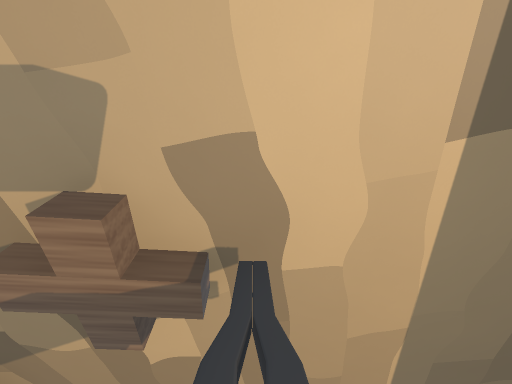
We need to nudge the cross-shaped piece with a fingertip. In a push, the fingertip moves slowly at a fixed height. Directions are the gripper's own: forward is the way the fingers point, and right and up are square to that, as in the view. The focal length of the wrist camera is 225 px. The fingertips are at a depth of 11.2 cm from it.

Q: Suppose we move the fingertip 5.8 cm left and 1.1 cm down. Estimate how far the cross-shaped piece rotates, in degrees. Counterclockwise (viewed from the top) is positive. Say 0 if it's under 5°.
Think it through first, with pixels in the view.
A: The push goes from (252, 270) to (140, 283).
In the view, it goes mostly left.
The center of mass is at (108, 280). Projected to the push's height, it's at (102, 290).
The push's line passes through the center of mass.
Pushing left, through the center of mass, slides it with almost no turn.
Answer: 0
